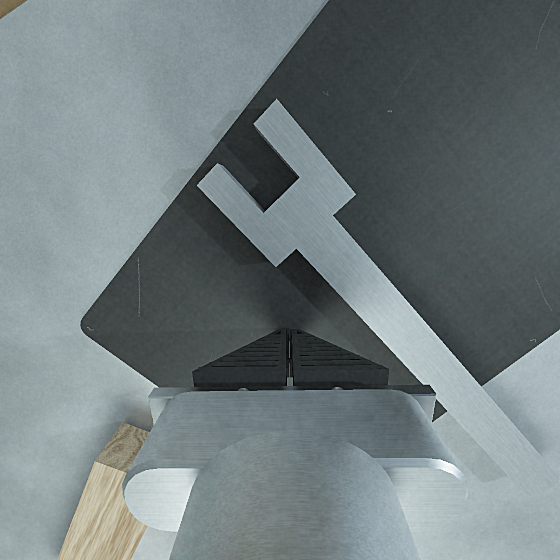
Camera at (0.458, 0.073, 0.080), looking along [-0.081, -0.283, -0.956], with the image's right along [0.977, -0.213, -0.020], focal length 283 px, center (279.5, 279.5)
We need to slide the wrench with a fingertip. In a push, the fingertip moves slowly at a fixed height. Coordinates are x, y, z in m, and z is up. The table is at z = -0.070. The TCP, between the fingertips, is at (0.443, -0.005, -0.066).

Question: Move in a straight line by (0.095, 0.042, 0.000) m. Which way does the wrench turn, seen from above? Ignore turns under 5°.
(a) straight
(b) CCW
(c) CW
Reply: c
